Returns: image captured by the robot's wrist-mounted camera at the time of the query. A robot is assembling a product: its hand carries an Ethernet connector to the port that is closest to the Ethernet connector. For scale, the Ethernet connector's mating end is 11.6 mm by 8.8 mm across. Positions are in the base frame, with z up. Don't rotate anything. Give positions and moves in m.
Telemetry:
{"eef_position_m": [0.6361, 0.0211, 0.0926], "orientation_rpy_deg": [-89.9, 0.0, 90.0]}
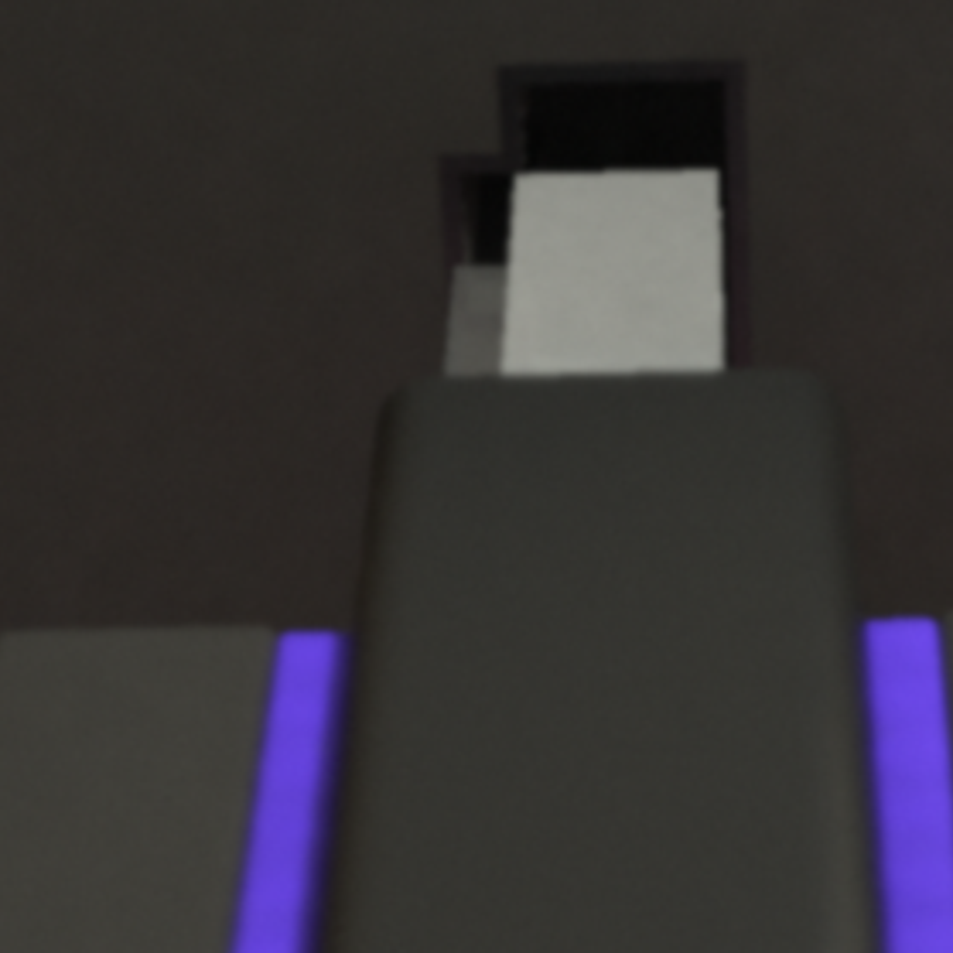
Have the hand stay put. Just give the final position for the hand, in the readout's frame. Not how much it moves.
[0.6361, 0.0211, 0.0926]
